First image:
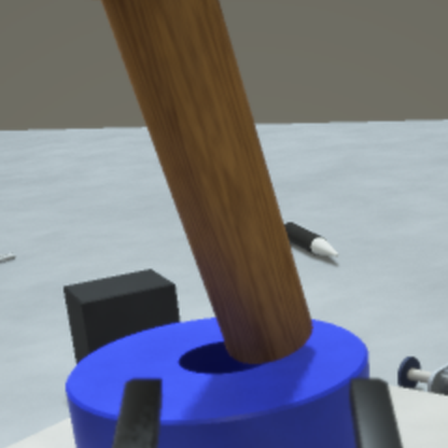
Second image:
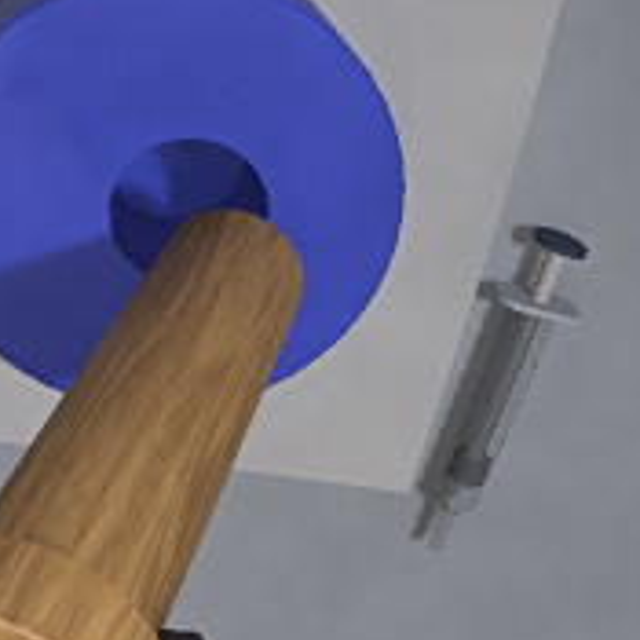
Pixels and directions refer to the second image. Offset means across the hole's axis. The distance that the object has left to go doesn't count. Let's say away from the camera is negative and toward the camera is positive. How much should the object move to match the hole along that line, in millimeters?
+12 mm
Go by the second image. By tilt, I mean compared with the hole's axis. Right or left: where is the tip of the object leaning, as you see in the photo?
right
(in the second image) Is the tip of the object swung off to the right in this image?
Yes.
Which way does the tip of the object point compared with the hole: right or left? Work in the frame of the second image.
Right
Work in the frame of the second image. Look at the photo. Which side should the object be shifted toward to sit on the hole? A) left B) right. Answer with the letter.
A
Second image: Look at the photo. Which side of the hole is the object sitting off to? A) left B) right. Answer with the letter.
B
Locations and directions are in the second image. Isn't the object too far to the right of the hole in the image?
Yes
